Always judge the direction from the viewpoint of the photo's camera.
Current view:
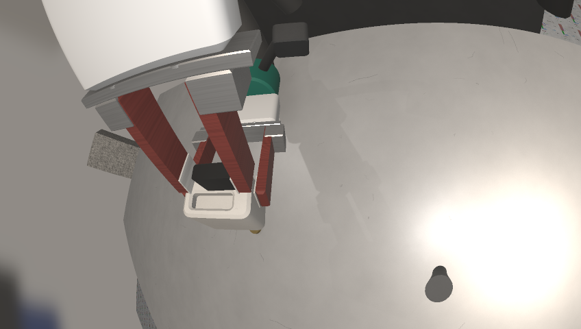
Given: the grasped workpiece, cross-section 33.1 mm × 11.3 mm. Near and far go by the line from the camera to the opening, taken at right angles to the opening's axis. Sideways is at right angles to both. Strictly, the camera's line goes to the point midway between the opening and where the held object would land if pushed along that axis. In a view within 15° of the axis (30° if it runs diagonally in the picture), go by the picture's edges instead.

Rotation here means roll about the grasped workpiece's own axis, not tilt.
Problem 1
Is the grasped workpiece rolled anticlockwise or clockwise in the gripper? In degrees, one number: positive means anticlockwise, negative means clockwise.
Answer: 0.0
